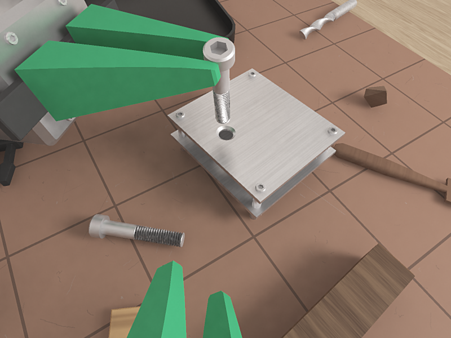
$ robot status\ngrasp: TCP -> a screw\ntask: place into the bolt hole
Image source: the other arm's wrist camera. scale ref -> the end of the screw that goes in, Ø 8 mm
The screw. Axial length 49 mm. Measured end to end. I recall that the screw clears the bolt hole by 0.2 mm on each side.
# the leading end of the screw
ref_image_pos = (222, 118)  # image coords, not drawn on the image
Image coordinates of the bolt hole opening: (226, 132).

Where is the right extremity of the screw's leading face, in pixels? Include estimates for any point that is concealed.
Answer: (230, 118)

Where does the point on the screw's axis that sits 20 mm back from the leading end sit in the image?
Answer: (221, 95)

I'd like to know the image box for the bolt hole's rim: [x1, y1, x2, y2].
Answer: [218, 127, 233, 138]

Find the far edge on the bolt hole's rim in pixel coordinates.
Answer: (226, 127)

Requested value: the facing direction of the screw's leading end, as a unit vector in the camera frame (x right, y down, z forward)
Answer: [0.02, 0.39, 0.92]

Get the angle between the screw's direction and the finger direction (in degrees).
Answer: 104°

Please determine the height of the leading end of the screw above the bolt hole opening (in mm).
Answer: 14.8 mm

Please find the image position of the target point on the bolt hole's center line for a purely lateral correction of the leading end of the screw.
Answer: (227, 114)

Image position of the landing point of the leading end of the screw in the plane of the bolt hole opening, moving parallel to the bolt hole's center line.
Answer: (222, 136)

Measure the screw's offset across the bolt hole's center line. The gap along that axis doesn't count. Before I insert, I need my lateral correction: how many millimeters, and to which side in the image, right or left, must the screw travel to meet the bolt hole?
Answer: 2.1 mm, right

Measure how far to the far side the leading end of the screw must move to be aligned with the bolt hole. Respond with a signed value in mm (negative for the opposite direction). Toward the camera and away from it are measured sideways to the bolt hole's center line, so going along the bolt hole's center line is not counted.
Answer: 3.1

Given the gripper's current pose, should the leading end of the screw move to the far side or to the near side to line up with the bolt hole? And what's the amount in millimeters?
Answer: Far side, 3.1 mm

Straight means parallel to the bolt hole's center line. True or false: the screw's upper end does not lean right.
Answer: true

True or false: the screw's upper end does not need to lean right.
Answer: false

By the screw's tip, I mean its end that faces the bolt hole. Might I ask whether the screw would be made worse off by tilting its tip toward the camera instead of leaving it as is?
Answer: No

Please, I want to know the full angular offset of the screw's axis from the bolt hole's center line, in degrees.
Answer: 13°
